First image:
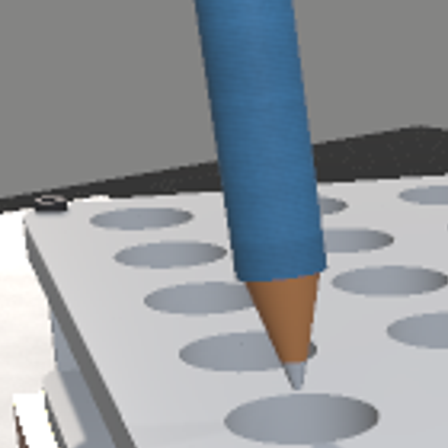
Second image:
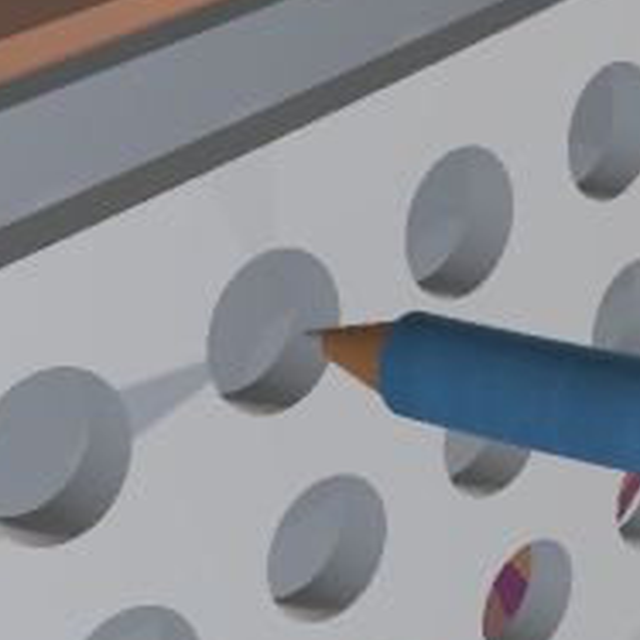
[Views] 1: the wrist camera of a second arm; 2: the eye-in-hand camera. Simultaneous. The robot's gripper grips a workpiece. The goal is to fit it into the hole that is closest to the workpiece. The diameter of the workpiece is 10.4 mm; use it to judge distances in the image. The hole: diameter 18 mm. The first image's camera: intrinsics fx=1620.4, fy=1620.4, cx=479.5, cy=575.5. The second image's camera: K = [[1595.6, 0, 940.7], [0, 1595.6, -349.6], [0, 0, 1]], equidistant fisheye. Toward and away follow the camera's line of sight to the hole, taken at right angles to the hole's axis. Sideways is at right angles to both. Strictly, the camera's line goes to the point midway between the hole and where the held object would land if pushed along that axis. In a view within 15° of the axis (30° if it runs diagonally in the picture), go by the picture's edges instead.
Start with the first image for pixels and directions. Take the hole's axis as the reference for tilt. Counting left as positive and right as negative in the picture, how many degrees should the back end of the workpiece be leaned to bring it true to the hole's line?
-5.0°
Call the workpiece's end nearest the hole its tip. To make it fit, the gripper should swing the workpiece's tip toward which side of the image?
Left
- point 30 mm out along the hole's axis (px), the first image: (289, 155)
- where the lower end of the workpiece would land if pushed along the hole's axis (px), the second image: (285, 326)
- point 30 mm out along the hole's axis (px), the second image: (502, 432)
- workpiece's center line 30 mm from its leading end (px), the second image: (558, 398)
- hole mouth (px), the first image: (302, 417)
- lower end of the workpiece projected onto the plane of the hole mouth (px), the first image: (299, 414)
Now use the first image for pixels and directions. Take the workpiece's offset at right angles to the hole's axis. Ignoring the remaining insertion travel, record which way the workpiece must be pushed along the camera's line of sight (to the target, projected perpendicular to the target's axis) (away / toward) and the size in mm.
Toward, 1.3 mm
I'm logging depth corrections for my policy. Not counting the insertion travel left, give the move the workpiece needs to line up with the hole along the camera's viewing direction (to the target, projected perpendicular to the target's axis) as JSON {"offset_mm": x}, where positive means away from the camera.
{"offset_mm": -1.3}
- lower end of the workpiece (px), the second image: (305, 336)
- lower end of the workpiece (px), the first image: (297, 389)
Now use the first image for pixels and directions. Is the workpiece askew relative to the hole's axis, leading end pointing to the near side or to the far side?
near side
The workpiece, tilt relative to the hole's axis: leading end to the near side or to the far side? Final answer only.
near side
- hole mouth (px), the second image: (275, 332)
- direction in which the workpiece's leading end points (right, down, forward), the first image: [0.10, 0.94, 0.33]
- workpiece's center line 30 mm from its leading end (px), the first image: (260, 122)
